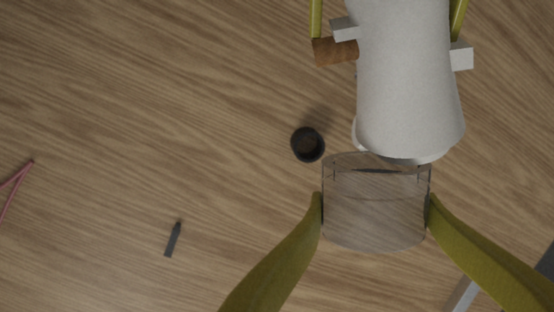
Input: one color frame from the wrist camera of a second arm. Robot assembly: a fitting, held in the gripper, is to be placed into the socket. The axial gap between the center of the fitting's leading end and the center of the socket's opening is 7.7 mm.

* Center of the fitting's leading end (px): [411, 141]
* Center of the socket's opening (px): [376, 161]
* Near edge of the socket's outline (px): [374, 172]
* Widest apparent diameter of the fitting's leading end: 79 px
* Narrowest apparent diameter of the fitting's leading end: 44 px
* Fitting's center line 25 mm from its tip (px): [405, 78]
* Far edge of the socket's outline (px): [378, 153]
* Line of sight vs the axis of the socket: 77°
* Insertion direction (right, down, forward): [-0.01, 0.95, 0.30]
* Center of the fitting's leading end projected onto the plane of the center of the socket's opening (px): [410, 162]
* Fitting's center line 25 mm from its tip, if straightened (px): [414, 72]

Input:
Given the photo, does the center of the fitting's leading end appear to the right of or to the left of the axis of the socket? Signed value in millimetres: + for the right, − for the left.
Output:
12.3

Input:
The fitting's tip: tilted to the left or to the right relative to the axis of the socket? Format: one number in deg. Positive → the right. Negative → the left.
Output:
7

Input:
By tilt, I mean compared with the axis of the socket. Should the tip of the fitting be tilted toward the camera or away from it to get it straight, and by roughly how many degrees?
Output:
Toward the camera, 24°

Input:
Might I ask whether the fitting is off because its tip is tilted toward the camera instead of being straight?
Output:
No
